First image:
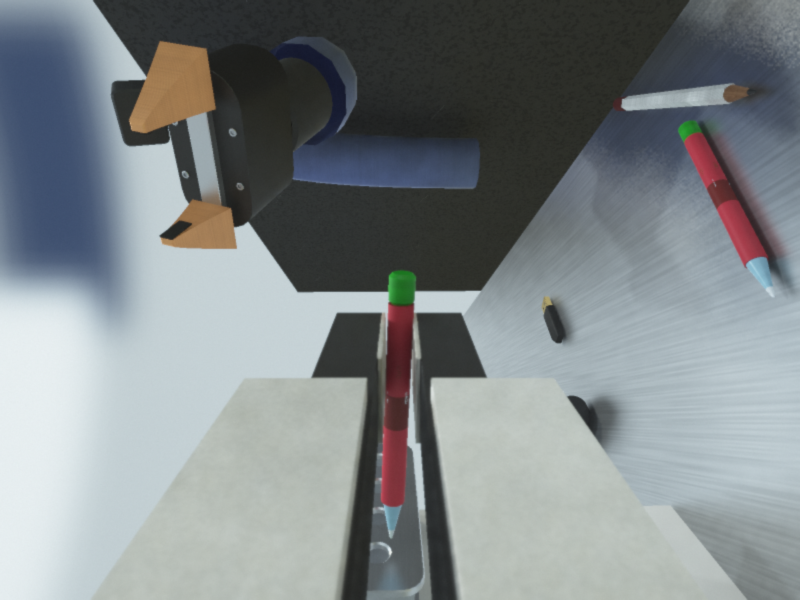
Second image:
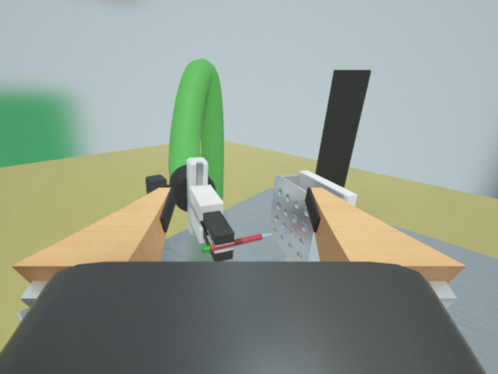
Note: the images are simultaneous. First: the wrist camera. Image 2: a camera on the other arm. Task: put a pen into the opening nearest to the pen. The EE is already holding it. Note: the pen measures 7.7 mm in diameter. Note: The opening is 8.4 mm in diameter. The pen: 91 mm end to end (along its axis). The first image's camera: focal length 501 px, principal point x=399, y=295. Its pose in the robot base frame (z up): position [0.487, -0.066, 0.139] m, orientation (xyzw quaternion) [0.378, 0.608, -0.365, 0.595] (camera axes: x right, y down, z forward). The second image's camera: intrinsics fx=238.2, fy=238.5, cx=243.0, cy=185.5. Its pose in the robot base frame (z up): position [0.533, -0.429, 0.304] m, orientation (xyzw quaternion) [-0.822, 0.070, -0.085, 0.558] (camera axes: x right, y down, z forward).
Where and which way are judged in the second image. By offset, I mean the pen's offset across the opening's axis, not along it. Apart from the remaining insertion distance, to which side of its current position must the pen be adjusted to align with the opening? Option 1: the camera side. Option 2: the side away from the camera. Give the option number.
1

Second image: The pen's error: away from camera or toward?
Away from the camera.

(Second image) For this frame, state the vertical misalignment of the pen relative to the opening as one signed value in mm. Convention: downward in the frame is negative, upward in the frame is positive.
-4.4 mm

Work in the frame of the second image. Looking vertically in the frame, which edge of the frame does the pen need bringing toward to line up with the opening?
The top edge

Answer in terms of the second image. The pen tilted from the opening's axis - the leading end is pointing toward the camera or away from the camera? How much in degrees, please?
1° toward
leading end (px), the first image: x=391, y=537
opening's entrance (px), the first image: x=377, y=552
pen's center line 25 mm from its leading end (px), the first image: x=393, y=472
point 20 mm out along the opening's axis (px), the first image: x=376, y=501
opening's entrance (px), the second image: x=275, y=229
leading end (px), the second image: x=271, y=234
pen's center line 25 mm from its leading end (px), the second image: x=254, y=238
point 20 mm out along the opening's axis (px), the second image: x=261, y=232
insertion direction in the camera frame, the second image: [0.92, -0.09, 0.39]
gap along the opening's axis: 5.0 mm
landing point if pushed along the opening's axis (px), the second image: x=275, y=233
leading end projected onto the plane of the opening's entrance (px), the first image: x=391, y=549
